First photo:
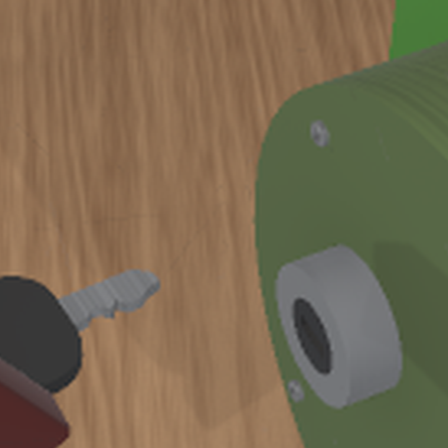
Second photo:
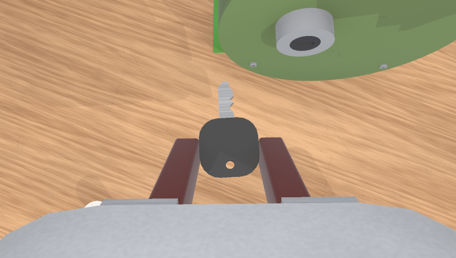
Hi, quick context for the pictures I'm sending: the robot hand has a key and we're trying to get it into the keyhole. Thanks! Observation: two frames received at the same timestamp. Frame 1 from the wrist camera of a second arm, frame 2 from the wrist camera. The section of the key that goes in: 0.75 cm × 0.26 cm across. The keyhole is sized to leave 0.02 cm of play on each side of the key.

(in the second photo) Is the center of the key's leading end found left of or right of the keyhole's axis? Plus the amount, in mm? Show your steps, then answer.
Tip at [225, 82], keyhole at [305, 43]
Gap along the axis ≈ 11.8 mm
Pushed straight in, it lands at [225, 59]
Its miss has a component of 80.4 px left
Scale that way ≈ 2.15 px/mm
Offset = 80.4 / 2.15 = 37.4 mm
Answer: left, 37.4 mm
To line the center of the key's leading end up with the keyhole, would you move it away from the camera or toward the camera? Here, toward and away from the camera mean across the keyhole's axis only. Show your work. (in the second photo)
The second photo: tip at [225, 82], keyhole at [305, 43]
The first photo: tip at [156, 280], keyhole at [312, 336]
Let g be the gap along the axis, d the offset away from the second photo's camera, and s the offset to the right in the second photo
s ≈ -37.5 mm
In the second photo it looks 13.1 mm out along the axis: 0.89 g + 0.46 d + 0.06 s = 13.1
In the first photo it looks -19.4 mm across the axis (down is positive): 0.69 d + 0.72 s = -19.4
Solving: g = 11.6 mm, d = 11.0 mm
Answer: toward
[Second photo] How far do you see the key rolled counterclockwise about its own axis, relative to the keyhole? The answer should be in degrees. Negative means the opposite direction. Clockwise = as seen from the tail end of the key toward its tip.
3
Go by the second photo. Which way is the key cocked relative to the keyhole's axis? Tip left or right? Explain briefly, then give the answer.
Tip at [225, 82]
30 mm back along its center line: [228, 143]
If it were straight, that would be at [225, 143]
The difference has a component of 3.0 px right
At about 2.15 px/mm, that's 3.0 / 2.15 = 1.4 mm
Its tail end leans asin(1.4 / 30) = 3° that way, so its tip points left
Answer: left
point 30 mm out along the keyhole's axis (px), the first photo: [146, 399]
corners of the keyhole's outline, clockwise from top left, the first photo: [301, 313], [324, 347], [323, 358], [300, 324]
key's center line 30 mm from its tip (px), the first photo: [5, 342]
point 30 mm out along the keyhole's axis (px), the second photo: [309, 108]
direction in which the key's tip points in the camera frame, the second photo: [-0.06, -0.97, 0.23]
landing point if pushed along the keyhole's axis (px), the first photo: [215, 259]
